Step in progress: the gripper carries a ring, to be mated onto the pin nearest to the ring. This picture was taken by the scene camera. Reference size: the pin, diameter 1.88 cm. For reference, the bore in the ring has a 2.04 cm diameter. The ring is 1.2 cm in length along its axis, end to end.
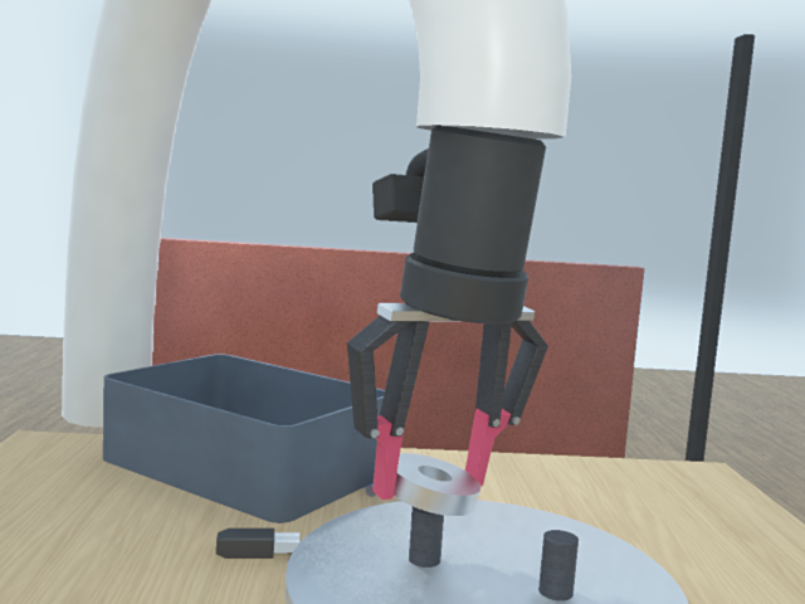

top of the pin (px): [428, 507]
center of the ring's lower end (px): [429, 493]
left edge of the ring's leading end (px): [383, 479]
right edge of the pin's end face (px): [444, 509]
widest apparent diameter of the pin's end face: 33 px
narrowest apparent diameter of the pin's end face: 13 px
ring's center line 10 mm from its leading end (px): [433, 477]
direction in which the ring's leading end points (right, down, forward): [-0.28, 0.95, 0.14]
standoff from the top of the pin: 8.5 mm
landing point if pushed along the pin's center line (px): [427, 507]
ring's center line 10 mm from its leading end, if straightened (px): [430, 476]
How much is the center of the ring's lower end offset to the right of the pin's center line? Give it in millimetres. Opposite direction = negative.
-0.2
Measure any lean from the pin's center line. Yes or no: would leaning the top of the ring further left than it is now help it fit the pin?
yes
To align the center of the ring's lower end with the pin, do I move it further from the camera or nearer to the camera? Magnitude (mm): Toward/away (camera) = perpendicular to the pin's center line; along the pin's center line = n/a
nearer, 0.4 mm
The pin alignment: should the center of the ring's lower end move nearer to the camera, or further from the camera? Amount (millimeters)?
nearer, 0.4 mm
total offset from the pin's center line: 0.5 mm
